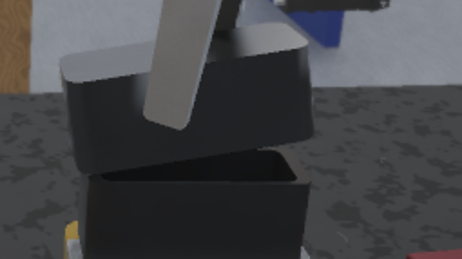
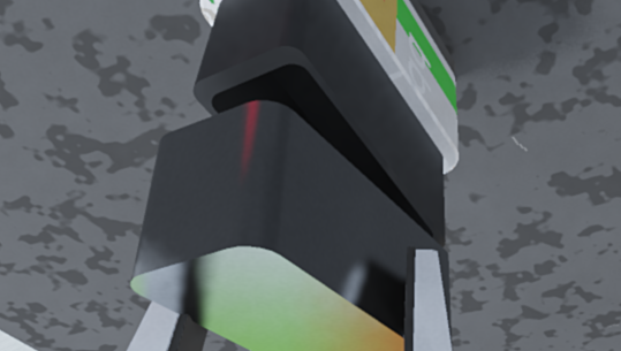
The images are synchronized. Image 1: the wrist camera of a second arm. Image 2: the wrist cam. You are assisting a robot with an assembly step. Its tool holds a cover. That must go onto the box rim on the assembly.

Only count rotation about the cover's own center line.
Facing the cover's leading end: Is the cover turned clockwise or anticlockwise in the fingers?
clockwise

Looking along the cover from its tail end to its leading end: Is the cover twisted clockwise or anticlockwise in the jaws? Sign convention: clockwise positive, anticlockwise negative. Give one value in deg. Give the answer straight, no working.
-27.8

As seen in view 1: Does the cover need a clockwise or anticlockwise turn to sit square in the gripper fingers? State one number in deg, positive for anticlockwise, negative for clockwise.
-27.8

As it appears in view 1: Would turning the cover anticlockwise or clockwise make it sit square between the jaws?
clockwise
